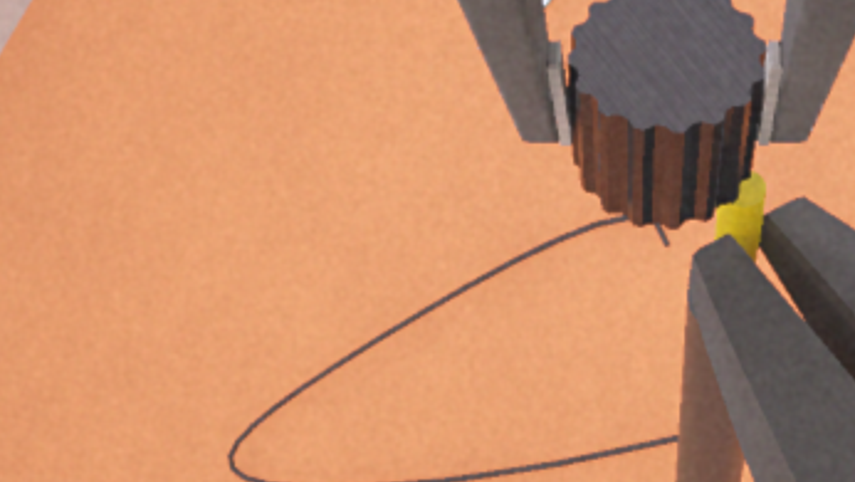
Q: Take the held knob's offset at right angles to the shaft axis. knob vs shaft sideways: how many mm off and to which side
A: 12.1 mm, left
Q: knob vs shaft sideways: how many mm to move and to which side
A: 12.1 mm, right
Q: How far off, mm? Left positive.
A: 12.1 mm
